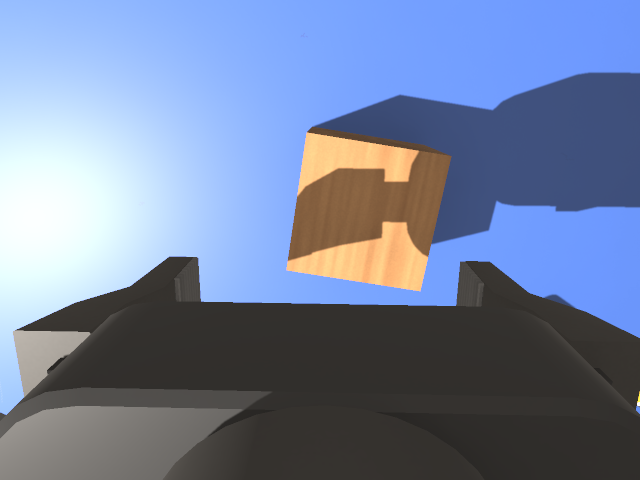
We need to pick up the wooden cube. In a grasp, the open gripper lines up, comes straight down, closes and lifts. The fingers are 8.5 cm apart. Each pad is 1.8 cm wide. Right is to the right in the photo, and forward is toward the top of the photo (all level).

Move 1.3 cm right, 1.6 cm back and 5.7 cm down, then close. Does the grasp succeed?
No.

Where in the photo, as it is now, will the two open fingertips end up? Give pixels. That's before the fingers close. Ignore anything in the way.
(263, 270) and (450, 273)
